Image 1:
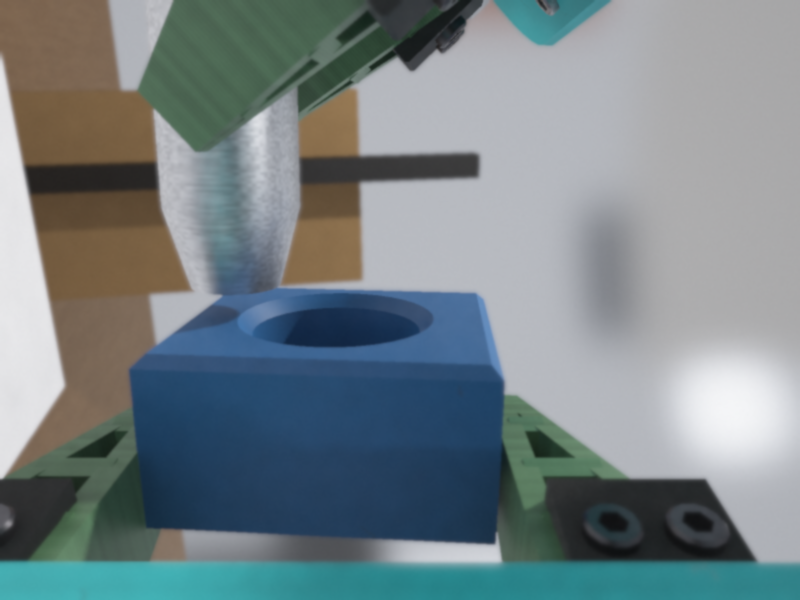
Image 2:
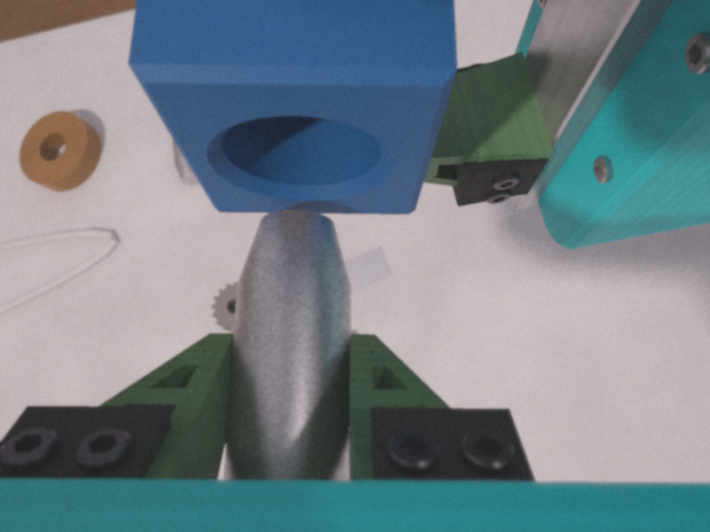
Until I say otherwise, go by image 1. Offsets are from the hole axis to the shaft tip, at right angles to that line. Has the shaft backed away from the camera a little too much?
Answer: Yes
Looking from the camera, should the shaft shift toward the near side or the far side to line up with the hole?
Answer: Near side
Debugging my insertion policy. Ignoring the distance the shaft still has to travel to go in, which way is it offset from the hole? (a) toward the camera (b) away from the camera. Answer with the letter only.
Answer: b
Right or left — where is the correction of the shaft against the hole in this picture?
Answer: Right
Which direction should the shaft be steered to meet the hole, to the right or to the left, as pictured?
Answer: It should be steered to the right.
